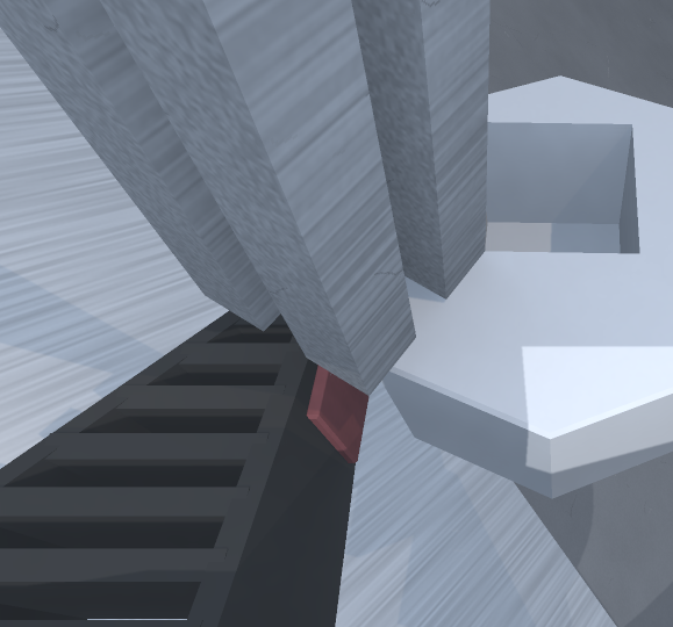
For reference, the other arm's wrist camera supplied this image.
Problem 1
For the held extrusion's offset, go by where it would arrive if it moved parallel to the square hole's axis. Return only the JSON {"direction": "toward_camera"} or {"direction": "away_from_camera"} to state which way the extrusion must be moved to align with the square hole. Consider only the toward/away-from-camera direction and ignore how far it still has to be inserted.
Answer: {"direction": "away_from_camera"}
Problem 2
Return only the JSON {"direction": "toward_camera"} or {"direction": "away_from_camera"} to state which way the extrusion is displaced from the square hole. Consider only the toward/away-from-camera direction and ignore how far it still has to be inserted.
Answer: {"direction": "toward_camera"}
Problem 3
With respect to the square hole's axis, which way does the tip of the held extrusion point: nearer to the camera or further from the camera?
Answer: further
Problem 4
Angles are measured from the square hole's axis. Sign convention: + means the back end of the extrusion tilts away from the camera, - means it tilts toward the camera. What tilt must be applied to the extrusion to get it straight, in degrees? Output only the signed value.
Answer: +3
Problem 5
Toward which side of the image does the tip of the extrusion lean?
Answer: Left
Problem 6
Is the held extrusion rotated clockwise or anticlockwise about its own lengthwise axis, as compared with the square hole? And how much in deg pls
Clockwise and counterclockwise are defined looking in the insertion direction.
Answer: 28° clockwise
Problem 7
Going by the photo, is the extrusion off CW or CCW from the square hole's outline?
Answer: It's off 28° CW.
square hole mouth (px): (550, 183)
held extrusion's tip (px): (351, 272)
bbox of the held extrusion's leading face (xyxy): [204, 169, 485, 396]
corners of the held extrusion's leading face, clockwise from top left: (204, 295), (337, 169), (485, 250), (369, 396)
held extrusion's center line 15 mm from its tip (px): (319, 174)
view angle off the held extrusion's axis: 34°
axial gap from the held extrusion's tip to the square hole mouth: 2.0 mm
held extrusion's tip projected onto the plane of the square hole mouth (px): (357, 282)
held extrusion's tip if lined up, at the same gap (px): (549, 171)
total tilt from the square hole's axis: 7°
